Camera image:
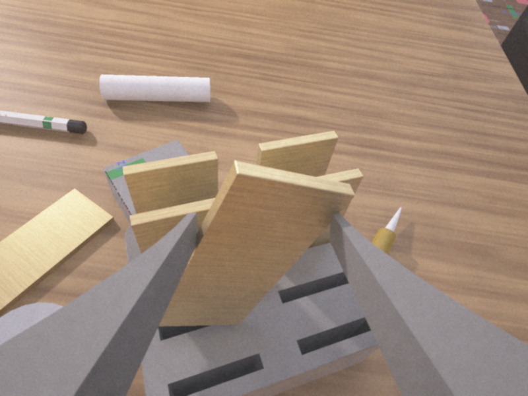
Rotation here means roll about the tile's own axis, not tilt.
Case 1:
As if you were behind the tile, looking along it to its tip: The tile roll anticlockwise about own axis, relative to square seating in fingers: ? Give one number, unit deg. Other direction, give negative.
13
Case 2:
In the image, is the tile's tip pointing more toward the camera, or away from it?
Away
